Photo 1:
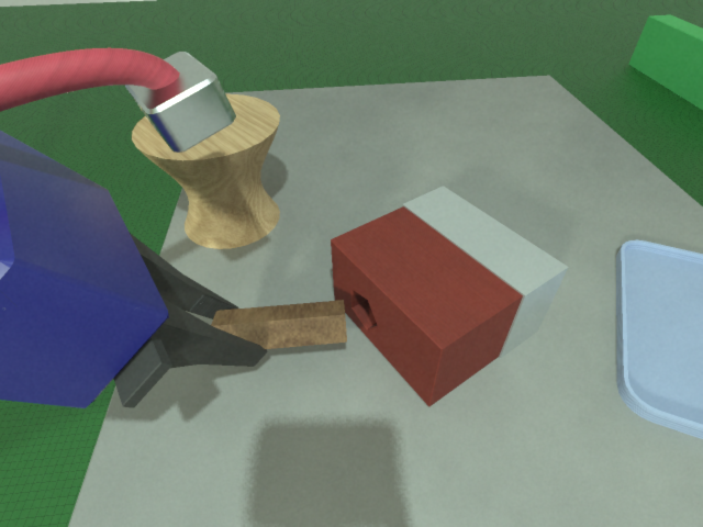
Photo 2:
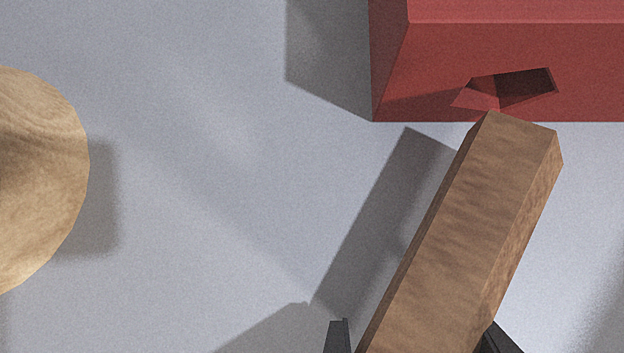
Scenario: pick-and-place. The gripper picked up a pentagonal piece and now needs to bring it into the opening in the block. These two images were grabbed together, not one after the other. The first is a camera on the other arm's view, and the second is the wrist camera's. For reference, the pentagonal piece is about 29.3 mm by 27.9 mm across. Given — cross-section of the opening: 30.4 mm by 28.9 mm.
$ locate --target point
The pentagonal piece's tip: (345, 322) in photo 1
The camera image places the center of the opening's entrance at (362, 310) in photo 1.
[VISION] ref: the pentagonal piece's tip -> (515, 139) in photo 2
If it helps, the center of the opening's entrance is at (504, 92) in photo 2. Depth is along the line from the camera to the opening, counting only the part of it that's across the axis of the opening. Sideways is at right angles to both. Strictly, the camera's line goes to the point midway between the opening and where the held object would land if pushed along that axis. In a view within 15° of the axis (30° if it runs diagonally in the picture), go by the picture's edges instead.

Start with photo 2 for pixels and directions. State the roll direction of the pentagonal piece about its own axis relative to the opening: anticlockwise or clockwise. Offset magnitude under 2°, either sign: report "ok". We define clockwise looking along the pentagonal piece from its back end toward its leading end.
ok

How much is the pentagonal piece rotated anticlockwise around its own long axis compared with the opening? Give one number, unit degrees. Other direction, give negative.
0.0

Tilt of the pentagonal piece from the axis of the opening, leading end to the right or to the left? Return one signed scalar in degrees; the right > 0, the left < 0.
26.8
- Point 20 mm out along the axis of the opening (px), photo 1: (338, 324)
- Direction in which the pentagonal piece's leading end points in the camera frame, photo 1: [1.00, -0.08, 0.05]
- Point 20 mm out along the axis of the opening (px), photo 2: (511, 154)
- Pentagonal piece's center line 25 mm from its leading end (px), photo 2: (481, 210)
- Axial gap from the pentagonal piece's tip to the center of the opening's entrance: 16 mm
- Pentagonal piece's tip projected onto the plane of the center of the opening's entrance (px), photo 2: (510, 92)
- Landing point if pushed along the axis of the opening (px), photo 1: (364, 312)
